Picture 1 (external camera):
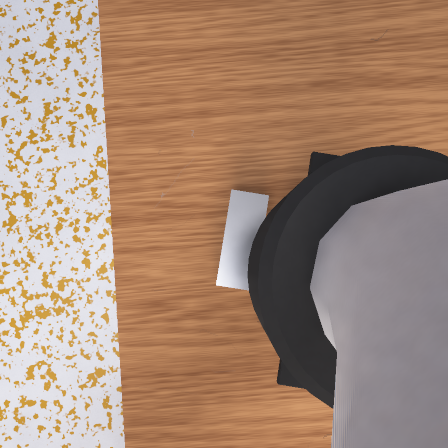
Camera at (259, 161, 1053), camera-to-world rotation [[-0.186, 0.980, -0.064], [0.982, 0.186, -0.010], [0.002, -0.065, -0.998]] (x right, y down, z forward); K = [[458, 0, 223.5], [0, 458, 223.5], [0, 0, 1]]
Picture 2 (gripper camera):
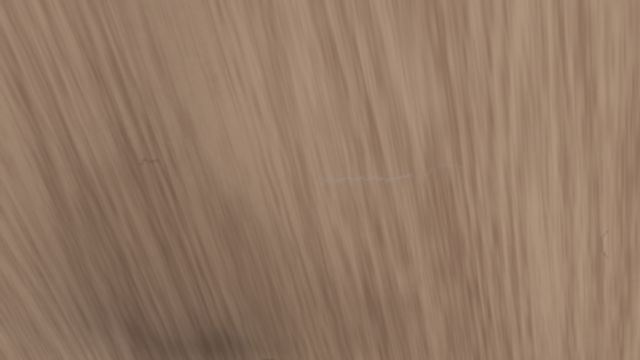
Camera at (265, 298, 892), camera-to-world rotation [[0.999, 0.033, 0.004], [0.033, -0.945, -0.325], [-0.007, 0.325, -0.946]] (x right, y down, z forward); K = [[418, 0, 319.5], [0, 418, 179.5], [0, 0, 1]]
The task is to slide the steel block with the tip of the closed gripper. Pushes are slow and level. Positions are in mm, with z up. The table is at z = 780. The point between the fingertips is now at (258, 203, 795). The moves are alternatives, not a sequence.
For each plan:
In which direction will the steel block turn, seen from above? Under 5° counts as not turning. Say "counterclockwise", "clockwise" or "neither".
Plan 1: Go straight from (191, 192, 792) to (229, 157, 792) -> counterclockwise
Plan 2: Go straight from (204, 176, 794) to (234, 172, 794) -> neither
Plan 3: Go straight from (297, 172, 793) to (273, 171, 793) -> neither
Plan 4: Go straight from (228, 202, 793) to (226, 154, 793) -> counterclockwise
